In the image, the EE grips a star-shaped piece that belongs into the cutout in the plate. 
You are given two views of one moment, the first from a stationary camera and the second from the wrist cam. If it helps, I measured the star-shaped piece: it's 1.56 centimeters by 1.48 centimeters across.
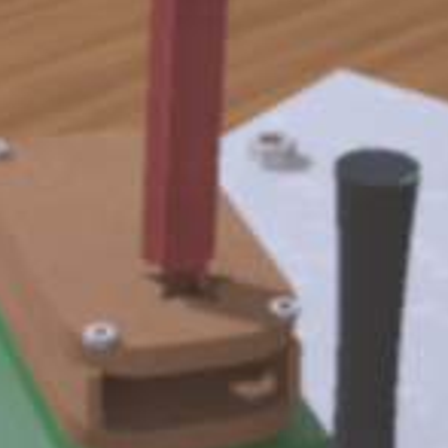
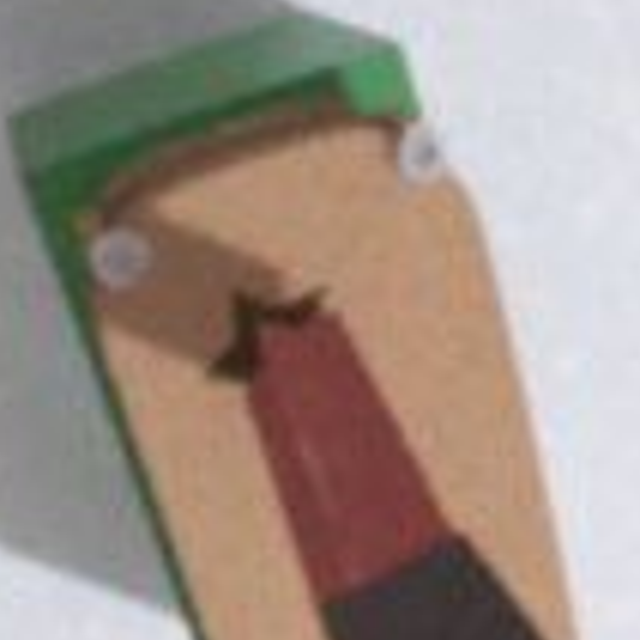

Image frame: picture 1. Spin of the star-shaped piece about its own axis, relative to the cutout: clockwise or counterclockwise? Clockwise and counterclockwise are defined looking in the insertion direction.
Counterclockwise

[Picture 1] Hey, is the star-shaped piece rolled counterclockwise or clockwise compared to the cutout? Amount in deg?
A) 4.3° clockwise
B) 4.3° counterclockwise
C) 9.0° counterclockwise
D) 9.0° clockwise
C

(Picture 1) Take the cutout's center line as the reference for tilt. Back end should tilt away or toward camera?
toward

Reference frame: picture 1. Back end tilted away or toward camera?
away

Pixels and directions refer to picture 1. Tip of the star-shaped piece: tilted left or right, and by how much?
Left by 1.8°

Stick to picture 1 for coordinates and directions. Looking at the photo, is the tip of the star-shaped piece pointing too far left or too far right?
It's pointing too far left.
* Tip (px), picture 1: (179, 266)
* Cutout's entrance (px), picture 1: (190, 283)
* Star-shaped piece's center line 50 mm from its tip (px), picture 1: (189, 35)
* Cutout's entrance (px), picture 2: (277, 351)
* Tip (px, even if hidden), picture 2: (301, 361)
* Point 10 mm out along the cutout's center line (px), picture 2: (293, 375)
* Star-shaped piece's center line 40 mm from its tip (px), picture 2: (371, 520)
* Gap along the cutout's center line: 3.9 mm
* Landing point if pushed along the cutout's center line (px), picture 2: (294, 351)
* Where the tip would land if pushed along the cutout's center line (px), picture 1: (179, 282)

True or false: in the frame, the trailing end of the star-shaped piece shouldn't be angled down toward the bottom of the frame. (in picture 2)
True
